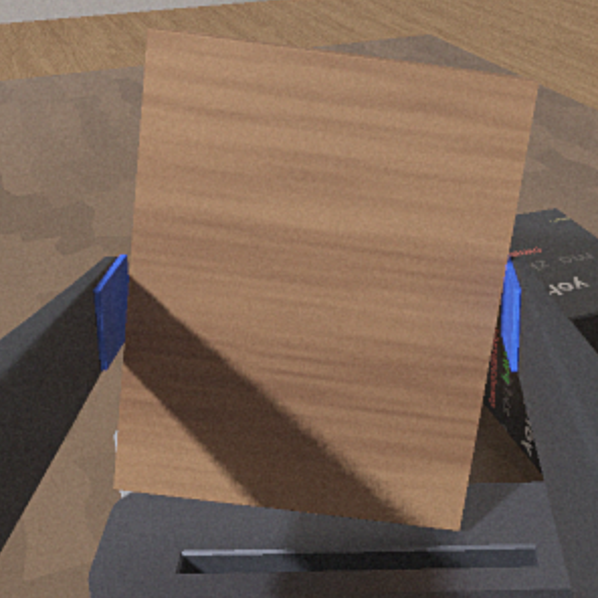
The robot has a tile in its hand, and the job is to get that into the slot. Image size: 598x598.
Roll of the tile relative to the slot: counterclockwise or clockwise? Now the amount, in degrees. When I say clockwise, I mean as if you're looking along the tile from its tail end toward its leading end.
Clockwise, 2 degrees

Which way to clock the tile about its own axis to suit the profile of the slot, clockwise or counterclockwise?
Counterclockwise

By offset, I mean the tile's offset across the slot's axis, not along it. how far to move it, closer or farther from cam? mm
closer, 9.1 mm

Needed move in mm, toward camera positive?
9.1 mm

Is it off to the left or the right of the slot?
left

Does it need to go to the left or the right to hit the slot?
right

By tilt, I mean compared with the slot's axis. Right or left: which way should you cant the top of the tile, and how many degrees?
Left, 8 degrees

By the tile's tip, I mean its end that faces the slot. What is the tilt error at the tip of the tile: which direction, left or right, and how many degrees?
Left, 8°

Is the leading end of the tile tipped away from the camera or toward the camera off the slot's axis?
Toward

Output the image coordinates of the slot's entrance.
(359, 558)

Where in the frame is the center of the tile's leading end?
(288, 504)

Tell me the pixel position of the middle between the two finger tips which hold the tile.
(315, 291)

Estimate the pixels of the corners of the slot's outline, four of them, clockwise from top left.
(183, 553), (534, 546), (538, 564), (178, 571)

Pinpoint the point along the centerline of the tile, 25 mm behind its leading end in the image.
(302, 393)

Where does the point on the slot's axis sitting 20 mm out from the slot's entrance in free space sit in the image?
(358, 475)

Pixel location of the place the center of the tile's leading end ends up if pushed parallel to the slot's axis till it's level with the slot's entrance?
(289, 530)

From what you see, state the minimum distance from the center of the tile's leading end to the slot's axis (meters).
0.0166 m
